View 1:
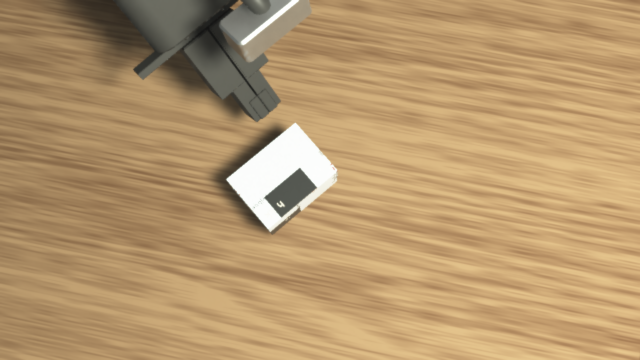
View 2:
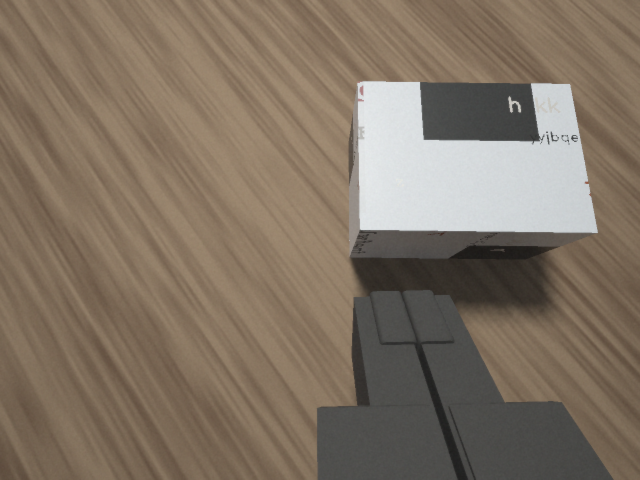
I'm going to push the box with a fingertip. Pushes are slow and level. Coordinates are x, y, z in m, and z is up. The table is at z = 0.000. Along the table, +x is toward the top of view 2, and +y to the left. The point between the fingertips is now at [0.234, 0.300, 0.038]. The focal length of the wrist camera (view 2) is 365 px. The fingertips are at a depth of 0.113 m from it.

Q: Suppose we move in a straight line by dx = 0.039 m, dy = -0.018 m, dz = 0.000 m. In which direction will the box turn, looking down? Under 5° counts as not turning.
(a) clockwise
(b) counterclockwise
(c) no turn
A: c

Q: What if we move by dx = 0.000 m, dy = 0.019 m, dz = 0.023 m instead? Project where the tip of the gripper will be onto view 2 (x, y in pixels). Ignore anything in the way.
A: [338, 321]
